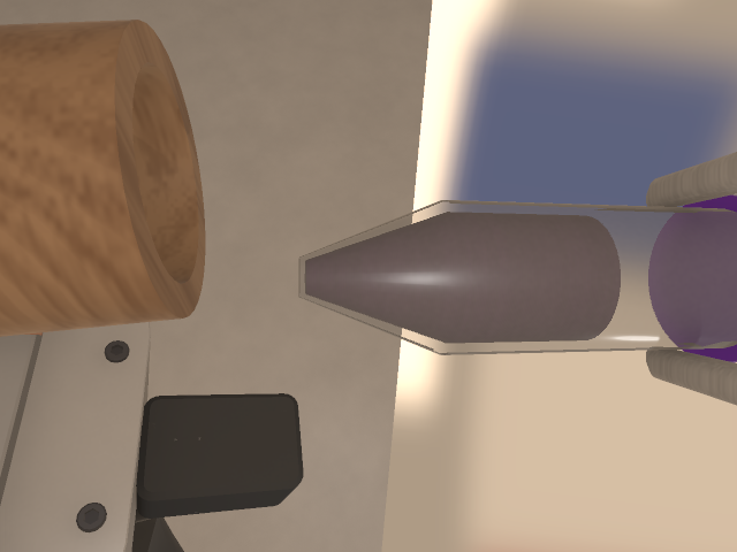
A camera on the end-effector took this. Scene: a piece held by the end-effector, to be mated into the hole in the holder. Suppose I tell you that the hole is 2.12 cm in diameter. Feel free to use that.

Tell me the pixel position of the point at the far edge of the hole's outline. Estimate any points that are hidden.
(196, 186)
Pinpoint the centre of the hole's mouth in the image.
(172, 177)
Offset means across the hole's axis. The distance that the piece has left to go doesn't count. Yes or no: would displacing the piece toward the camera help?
Yes
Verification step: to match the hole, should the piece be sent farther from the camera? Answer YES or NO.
NO
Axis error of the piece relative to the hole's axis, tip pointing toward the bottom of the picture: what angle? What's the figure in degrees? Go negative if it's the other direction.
-6
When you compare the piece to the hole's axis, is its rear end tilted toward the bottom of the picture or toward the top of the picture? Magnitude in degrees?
6 degrees down
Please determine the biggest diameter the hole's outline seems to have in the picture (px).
222
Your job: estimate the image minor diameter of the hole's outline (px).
57
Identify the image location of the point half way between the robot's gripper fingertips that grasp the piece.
(657, 278)
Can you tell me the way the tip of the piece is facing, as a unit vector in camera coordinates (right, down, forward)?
[-0.98, 0.00, -0.17]
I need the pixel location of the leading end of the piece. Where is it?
(299, 277)
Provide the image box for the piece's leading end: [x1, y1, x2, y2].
[298, 257, 300, 297]
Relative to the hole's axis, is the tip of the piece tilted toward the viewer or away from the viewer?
Toward
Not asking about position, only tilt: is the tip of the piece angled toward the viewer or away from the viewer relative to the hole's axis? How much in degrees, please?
3 degrees toward
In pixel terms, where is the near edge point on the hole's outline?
(135, 164)
